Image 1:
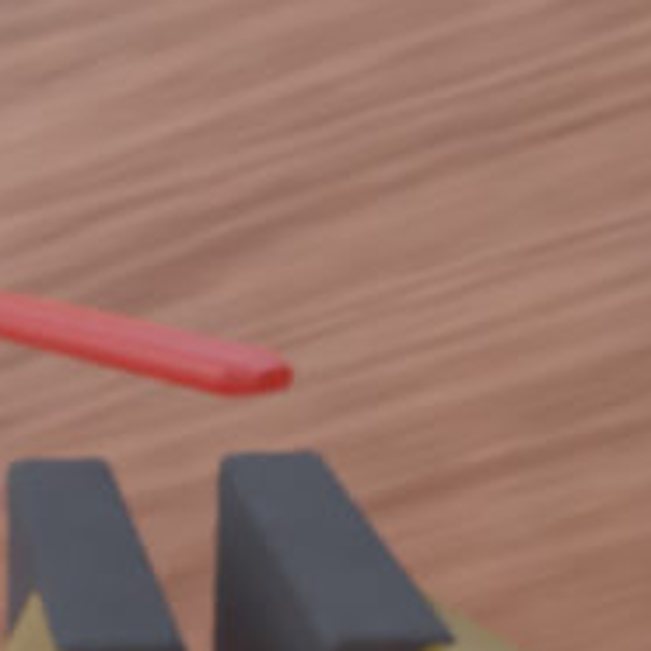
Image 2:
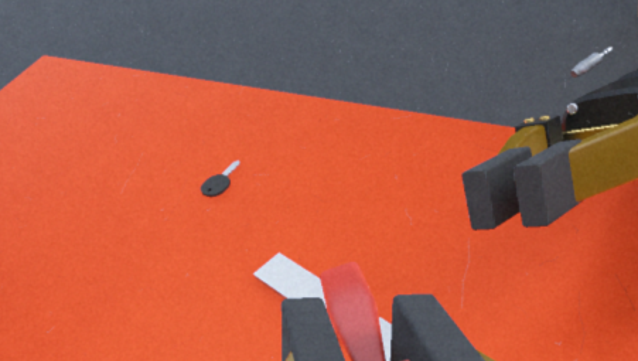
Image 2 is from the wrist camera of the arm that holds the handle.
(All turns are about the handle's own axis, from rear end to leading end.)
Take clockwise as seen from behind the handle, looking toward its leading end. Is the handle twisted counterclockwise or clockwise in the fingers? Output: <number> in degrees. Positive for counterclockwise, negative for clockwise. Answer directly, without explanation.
19
